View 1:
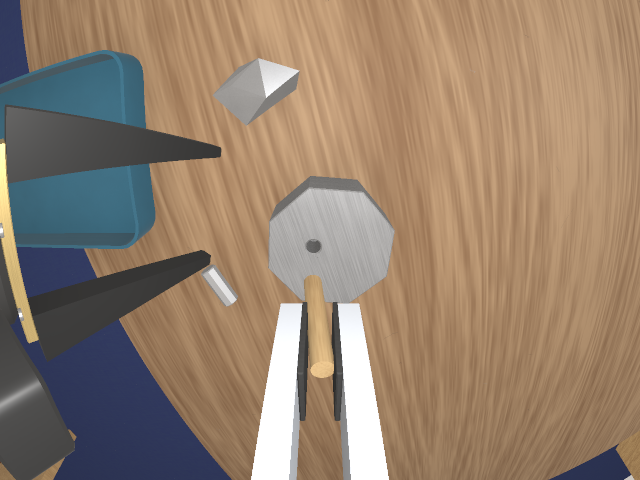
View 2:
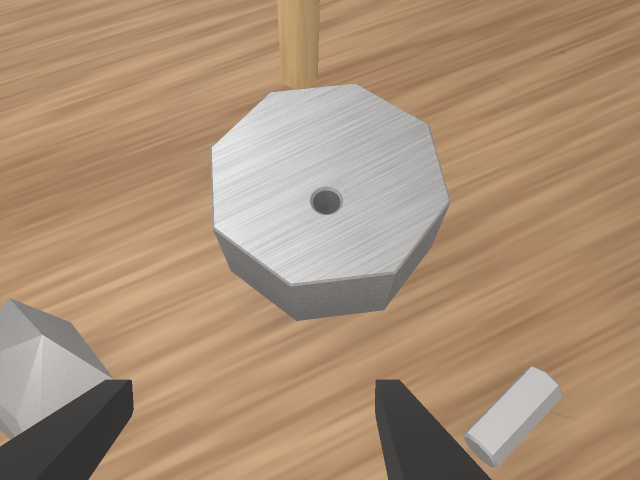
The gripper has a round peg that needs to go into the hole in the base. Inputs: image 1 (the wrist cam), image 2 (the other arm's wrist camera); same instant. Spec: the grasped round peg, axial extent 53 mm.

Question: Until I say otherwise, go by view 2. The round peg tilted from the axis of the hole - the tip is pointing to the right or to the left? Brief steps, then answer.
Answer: Tip at (299, 76)
10 mm back along its center line: (298, 36)
If it were straight, that would be at (297, 39)
The difference has a component of 1.9 px to the right
At about 5.01 px/mm, that's 1.9 / 5.01 = 0.4 mm
Its rear end leans asin(0.4 / 10) = 2° that way, so its tip points to the left
Answer: left
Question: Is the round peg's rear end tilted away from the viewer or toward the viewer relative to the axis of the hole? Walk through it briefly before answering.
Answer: Tip at (299, 76)
10 mm back along its center line: (298, 36)
If it were straight, that would be at (297, 39)
The difference has a component of 3.1 px away from the viewer
At about 3.56 px/mm, that's 3.1 / 3.56 = 0.9 mm
Its rear end leans asin(0.9 / 10) = 5° that way, so its tip points toward the viewer
Answer: away
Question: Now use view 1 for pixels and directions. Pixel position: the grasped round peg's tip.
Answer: (312, 282)
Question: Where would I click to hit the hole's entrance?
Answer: (313, 247)
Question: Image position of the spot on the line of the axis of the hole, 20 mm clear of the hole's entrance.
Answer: (312, 261)
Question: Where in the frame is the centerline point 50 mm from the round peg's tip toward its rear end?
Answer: (322, 363)
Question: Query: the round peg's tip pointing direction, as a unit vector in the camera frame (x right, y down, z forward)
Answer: [-0.08, -0.43, 0.90]
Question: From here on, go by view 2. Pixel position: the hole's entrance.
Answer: (326, 200)
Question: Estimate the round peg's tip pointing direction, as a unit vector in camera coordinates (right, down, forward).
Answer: [-0.02, 0.53, 0.85]
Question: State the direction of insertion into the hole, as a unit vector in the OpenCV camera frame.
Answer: [0.01, 0.45, 0.89]
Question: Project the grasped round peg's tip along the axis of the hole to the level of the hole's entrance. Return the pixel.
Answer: (307, 202)
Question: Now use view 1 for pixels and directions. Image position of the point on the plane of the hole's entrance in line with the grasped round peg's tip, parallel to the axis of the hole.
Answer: (314, 237)
